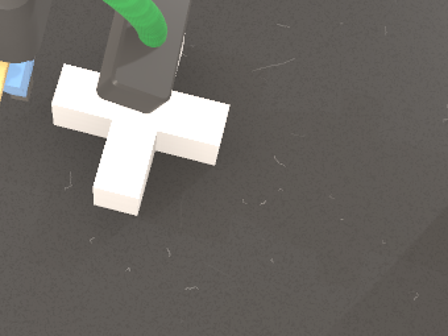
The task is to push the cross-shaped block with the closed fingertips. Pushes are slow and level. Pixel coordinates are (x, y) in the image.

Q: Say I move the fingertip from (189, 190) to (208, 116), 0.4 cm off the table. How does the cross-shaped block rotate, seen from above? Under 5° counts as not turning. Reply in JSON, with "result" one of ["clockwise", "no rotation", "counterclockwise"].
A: {"result": "counterclockwise"}
